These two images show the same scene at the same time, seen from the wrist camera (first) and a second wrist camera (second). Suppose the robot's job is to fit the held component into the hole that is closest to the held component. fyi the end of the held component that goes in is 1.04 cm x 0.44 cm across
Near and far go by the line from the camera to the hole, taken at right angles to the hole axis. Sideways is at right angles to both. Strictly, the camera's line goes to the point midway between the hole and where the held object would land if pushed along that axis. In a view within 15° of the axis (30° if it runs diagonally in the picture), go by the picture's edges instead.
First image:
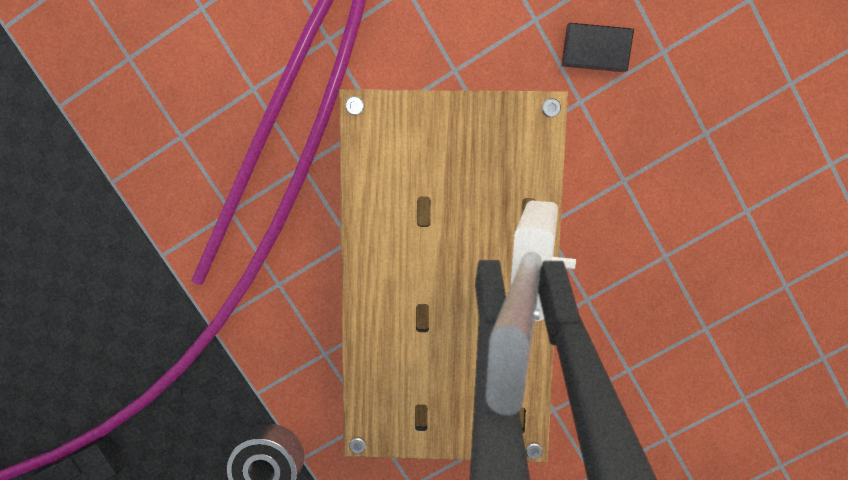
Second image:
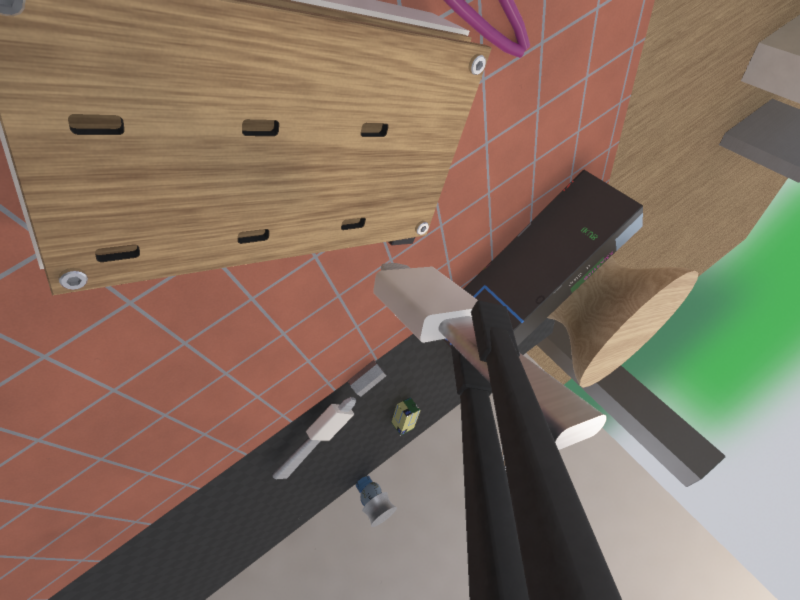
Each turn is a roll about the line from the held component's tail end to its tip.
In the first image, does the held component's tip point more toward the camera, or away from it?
away
